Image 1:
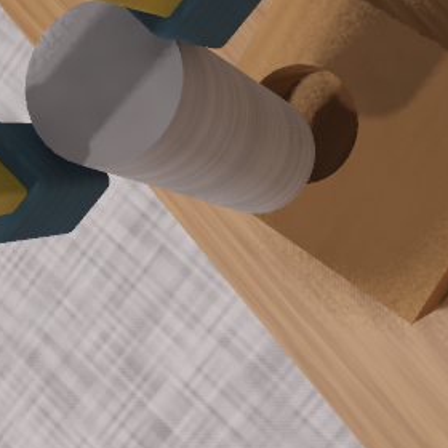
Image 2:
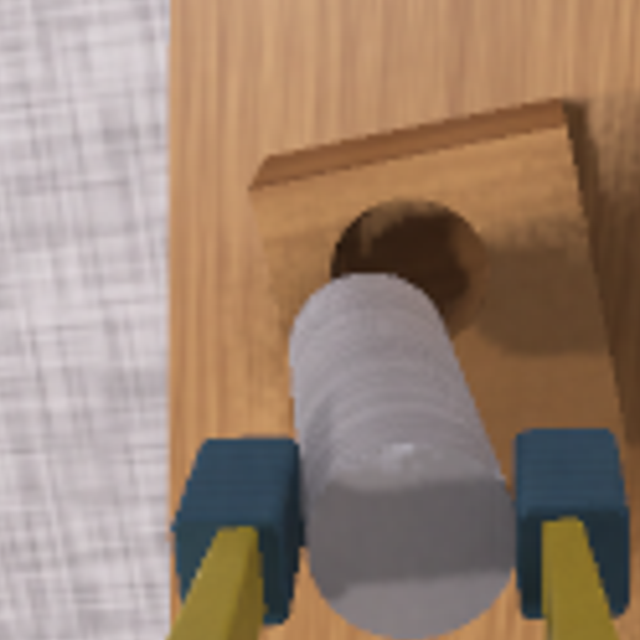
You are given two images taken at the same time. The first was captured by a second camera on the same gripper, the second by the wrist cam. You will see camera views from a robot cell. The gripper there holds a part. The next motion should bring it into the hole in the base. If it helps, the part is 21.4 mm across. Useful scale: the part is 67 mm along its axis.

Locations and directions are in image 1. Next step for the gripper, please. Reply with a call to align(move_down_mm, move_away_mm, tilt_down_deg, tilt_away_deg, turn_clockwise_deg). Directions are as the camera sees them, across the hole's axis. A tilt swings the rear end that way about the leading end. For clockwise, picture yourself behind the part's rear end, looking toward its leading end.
align(-5.9, -0.6, 8, 2, 0)
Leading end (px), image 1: (256,153)
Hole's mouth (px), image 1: (299,124)
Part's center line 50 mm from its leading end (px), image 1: (152,105)
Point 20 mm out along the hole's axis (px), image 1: (265,121)
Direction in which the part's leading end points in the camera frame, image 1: [0.32, 0.14, 0.94]
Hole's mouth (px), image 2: (409,275)
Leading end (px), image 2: (368,349)
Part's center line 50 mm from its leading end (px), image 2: (399,482)
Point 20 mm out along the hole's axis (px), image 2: (404,319)
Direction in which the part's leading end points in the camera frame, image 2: [-0.10, -0.39, 0.92]
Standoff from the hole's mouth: 22.5 mm
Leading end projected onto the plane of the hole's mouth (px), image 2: (377,297)
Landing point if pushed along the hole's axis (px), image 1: (294,154)
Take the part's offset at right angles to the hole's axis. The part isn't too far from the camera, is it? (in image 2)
Yes, it is.
